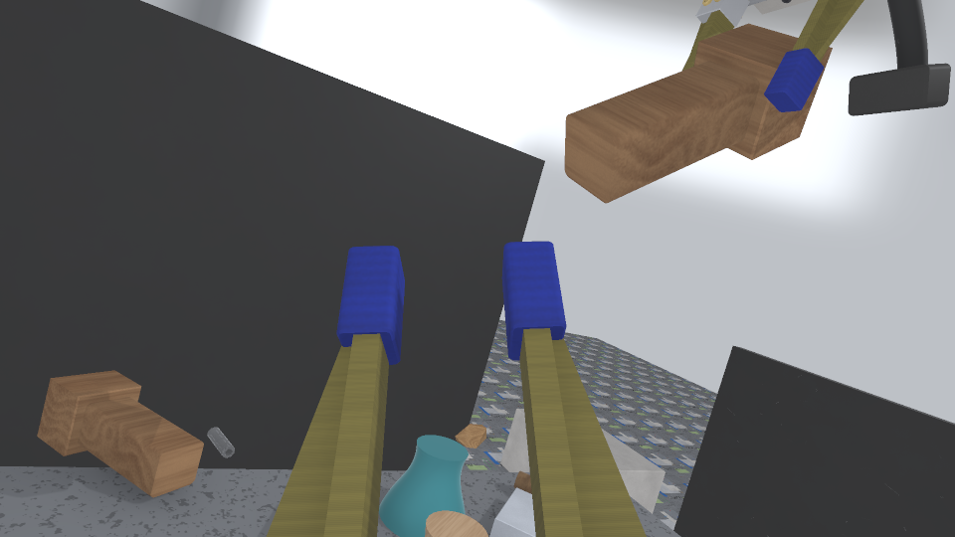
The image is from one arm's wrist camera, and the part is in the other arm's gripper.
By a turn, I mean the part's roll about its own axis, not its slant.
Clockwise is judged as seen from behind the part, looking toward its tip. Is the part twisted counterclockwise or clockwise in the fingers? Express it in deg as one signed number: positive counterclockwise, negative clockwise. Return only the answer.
26
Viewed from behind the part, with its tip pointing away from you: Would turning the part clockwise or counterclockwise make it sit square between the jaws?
Clockwise
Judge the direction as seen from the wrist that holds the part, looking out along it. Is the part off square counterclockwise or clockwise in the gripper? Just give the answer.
Counterclockwise
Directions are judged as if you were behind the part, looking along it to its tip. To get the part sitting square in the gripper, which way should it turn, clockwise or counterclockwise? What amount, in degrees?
Clockwise, 26 degrees
